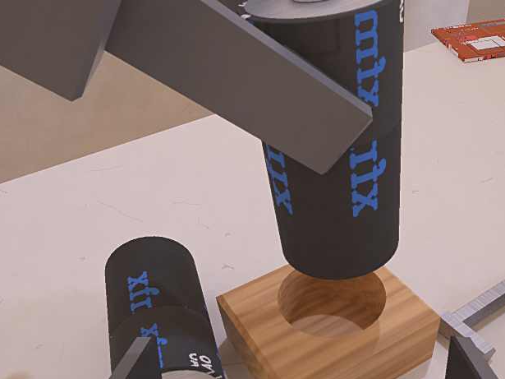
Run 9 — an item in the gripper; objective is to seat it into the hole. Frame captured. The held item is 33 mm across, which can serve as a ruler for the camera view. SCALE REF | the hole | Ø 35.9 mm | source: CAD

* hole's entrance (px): (331, 295)
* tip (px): (339, 241)
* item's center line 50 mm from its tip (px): (323, 54)
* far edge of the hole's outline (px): (330, 258)
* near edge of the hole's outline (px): (331, 337)
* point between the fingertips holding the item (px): (343, 91)
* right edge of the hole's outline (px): (385, 293)

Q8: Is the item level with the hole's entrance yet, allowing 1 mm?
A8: no
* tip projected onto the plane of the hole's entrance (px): (340, 303)
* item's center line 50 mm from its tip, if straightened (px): (337, 57)

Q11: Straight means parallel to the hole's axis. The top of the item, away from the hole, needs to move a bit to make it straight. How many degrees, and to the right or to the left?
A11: 3° to the right

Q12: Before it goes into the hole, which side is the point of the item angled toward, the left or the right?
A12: It's angled toward the right.

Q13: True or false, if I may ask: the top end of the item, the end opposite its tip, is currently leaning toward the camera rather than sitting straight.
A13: False

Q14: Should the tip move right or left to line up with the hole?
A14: left

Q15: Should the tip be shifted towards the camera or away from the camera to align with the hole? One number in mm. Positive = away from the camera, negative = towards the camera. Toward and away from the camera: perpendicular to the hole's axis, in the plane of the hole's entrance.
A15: 4.0
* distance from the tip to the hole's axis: 4.9 mm
